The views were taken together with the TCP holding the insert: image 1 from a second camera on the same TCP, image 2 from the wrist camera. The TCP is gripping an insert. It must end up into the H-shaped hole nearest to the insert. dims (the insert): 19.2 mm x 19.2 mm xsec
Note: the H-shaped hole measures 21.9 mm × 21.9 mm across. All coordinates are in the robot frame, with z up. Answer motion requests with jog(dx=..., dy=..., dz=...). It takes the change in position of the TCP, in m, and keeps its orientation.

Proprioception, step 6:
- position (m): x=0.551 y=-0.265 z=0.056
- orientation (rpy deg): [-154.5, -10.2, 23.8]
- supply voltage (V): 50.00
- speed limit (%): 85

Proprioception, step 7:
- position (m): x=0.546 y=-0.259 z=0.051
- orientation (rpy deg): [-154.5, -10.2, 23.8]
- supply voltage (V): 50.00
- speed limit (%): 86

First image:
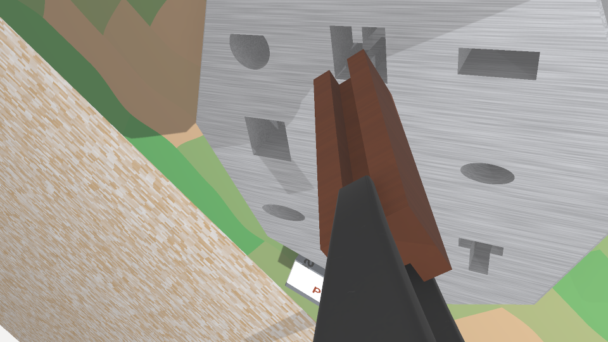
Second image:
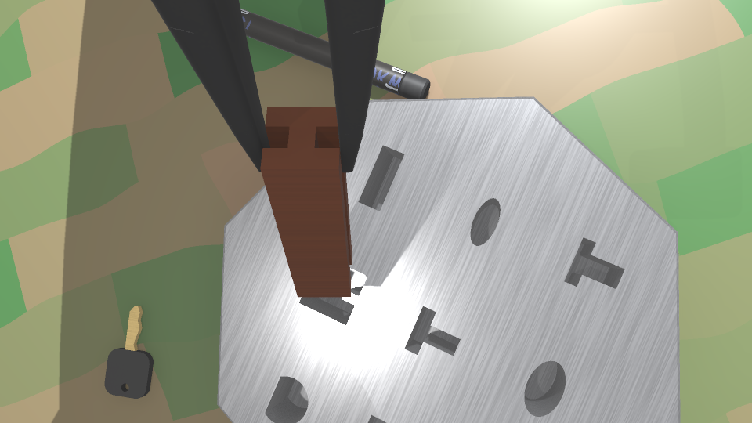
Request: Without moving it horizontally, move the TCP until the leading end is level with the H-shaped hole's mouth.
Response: jog(dx=0.000, dy=0.000, dz=-0.026)
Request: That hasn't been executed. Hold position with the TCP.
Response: jog(dx=0.000, dy=0.000, dz=0.000)
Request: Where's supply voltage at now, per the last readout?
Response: 50.00 V
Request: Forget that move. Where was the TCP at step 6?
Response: x=0.551 y=-0.265 z=0.056
